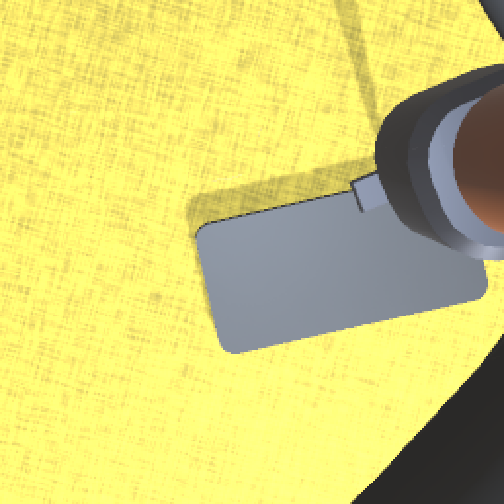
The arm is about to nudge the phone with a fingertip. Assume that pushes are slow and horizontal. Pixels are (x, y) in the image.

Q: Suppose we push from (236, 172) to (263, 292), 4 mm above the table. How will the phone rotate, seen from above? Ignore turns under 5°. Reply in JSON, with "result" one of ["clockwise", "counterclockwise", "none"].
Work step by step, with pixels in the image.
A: In the image, it goes mostly down.
The center of mass is at (340, 260).
The push's line passes left of the center of mass.
Pushing down, left of the center of mass, turns it counterclockwise.
Answer: {"result": "counterclockwise"}
